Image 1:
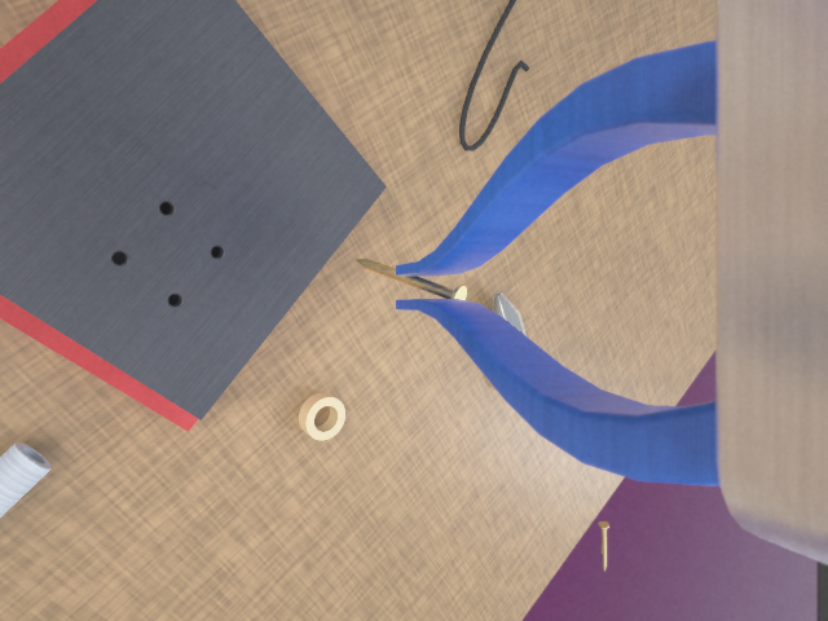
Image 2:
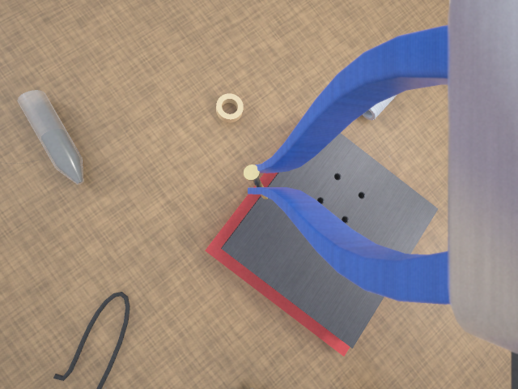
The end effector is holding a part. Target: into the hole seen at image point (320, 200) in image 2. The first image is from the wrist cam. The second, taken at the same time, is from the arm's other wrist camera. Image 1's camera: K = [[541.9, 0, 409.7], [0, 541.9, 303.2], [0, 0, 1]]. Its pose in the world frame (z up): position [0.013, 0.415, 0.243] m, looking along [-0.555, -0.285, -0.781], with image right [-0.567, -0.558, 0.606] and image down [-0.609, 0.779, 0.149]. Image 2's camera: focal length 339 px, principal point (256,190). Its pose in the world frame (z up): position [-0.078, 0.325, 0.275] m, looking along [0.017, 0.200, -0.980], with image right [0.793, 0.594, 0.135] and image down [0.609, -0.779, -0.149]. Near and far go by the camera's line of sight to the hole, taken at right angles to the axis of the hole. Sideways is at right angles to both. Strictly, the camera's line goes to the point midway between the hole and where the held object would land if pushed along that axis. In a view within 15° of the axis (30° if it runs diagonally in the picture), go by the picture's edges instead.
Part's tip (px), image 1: (356,259)
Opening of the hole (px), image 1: (217,252)
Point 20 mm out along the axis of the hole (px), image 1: (240,257)
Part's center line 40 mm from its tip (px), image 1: (458,297)
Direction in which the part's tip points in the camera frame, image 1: [-0.80, -0.32, 0.51]
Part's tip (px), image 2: (266,198)
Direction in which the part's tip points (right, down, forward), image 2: [0.20, 0.32, 0.93]
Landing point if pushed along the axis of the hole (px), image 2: (261,203)
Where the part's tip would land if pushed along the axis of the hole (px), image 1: (324,254)
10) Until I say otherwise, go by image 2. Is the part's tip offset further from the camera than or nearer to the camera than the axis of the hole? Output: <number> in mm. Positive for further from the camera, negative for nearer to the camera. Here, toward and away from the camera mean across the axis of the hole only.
-35.2
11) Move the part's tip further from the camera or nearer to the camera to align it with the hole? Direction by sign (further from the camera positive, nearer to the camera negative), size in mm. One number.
35.2
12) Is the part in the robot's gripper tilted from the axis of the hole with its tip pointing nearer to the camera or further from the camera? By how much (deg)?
Further, 13°
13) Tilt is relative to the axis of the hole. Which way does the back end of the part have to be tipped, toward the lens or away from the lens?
Away from the lens
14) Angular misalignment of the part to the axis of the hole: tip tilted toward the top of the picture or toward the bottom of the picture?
Down
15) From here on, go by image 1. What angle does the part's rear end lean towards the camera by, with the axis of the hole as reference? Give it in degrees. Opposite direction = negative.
-20
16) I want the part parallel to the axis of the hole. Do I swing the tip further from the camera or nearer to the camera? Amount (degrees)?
Further, 20°
